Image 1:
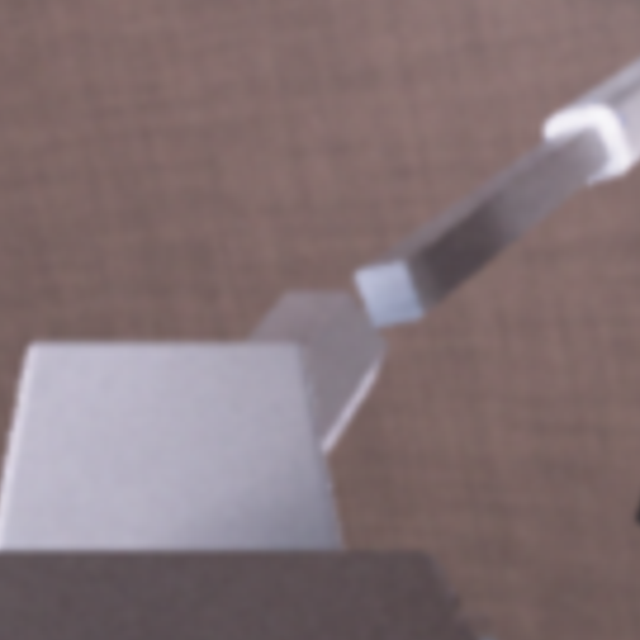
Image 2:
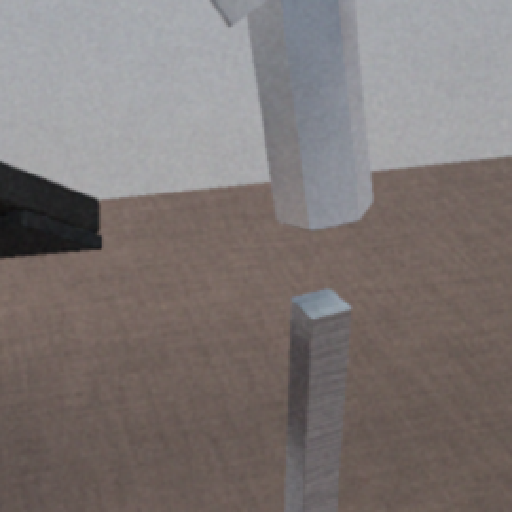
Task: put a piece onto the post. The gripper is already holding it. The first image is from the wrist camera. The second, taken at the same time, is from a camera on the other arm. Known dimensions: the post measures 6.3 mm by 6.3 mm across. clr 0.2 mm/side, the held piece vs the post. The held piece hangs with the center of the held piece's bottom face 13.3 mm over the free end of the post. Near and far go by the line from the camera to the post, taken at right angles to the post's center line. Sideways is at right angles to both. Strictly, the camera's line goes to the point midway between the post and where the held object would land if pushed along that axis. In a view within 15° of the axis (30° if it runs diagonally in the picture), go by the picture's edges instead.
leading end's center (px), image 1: x=328, y=339
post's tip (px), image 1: x=388, y=295
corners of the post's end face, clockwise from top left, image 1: x=354, y=273, x=403, y=261, x=424, y=317, x=374, y=327
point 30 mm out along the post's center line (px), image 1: x=236, y=410
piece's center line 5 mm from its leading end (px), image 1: x=309, y=364
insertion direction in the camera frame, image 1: [0.58, -0.31, 0.75]
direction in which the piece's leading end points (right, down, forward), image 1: [0.45, -0.41, 0.79]
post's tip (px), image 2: x=321, y=303
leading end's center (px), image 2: x=325, y=213
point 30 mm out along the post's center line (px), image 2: x=332, y=81
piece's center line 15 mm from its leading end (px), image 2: x=311, y=94
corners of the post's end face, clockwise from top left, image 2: x=289, y=297, x=329, y=288, x=352, y=308, x=311, y=318
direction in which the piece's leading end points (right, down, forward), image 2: [0.13, 0.84, 0.53]
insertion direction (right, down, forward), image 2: [-0.02, 0.80, 0.60]
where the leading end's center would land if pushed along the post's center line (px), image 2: x=320, y=303
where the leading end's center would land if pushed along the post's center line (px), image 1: x=389, y=293
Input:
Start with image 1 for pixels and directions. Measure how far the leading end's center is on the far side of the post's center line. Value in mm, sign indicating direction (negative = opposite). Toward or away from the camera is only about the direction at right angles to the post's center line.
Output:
-0.2
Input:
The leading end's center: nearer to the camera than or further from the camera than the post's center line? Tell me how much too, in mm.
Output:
0.2 mm nearer
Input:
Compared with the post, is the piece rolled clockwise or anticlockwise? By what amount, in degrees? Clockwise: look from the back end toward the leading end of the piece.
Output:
16 deg clockwise
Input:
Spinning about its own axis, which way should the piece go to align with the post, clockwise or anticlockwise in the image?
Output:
It should go anticlockwise.
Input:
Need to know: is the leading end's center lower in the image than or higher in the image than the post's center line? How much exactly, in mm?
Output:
0.1 mm higher
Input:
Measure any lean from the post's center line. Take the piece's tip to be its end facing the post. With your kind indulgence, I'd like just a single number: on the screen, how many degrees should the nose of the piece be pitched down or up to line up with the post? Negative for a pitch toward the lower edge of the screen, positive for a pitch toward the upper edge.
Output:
-10°
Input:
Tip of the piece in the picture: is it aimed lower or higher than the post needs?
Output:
higher
